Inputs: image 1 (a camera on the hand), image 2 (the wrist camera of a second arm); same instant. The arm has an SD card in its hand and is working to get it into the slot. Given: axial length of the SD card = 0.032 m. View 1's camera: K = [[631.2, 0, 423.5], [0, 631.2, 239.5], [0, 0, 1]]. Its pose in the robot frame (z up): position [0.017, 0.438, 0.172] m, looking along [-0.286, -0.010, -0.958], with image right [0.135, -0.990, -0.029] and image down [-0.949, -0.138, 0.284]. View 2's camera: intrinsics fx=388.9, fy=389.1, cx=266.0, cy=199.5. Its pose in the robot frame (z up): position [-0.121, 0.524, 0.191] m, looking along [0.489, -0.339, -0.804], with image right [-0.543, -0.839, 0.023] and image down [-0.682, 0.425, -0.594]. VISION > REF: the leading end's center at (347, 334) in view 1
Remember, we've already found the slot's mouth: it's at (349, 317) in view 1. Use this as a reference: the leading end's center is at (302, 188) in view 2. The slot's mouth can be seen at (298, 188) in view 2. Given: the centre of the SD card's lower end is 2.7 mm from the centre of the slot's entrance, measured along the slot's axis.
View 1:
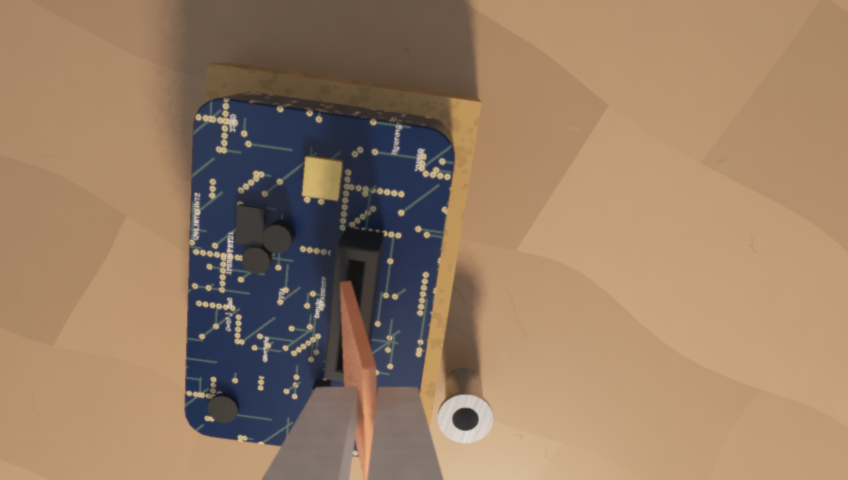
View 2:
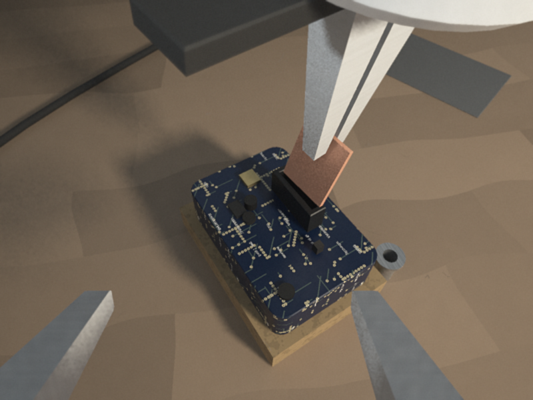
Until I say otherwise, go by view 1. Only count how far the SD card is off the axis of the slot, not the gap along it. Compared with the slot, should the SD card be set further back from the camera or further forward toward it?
Further forward
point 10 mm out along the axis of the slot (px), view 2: (300, 174)
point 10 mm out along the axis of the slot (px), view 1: (342, 338)
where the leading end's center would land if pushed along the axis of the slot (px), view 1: (349, 328)
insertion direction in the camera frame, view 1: [0.03, -0.28, 0.96]
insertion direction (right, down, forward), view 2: [-0.02, 0.59, 0.80]
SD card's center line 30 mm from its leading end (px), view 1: (369, 425)

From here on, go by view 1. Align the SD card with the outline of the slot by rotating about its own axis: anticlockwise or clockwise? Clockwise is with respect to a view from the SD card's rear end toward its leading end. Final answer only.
clockwise

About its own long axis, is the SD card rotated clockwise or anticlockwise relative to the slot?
anticlockwise

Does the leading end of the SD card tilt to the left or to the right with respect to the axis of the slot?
left
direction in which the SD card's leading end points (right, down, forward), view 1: [-0.23, -0.35, 0.91]
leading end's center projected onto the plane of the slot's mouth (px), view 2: (301, 192)
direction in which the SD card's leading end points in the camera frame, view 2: [-0.27, 0.65, 0.71]
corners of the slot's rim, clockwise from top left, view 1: (348, 259), (364, 261), (351, 372), (336, 370)
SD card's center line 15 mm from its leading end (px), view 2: (314, 164)

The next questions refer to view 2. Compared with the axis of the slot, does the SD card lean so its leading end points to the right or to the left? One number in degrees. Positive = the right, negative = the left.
-13

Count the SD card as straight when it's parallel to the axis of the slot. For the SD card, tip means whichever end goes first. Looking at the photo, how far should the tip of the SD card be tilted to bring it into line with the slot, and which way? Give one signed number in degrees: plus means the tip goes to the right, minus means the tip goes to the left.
13°
